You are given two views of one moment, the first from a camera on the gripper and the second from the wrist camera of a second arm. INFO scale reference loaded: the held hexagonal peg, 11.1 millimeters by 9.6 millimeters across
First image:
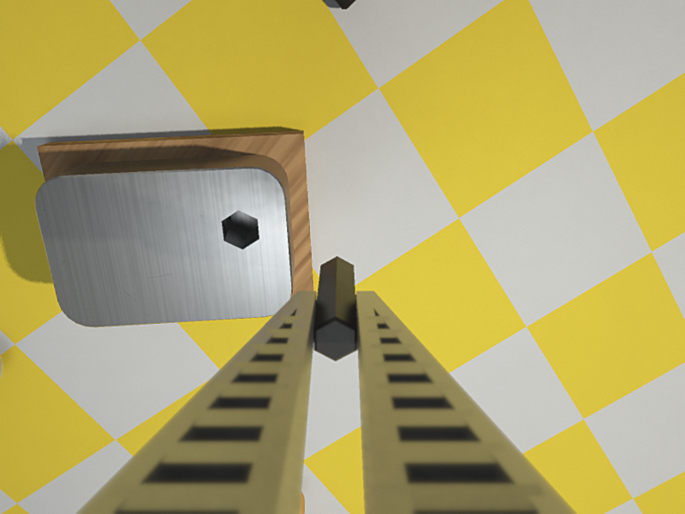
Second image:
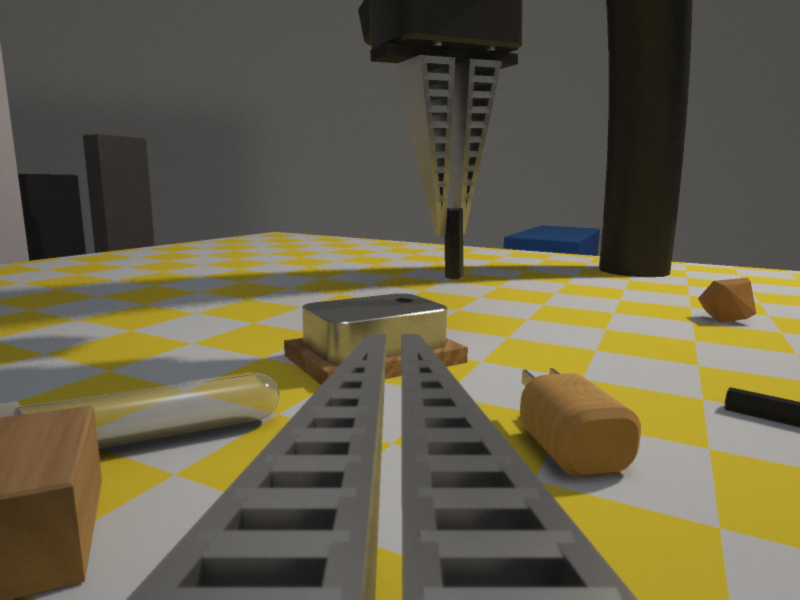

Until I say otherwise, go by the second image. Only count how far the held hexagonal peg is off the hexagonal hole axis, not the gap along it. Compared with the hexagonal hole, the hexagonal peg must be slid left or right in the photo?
Left
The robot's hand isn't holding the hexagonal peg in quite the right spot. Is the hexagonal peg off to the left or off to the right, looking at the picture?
It's off to the right.
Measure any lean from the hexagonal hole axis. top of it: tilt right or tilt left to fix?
right
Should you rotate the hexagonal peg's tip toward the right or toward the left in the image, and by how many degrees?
Toward the left, 3°
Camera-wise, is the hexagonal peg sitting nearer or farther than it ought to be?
farther
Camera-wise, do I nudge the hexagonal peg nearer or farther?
nearer
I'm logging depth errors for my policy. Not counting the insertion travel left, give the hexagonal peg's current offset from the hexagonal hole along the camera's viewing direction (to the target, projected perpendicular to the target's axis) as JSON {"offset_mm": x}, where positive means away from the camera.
{"offset_mm": 7}
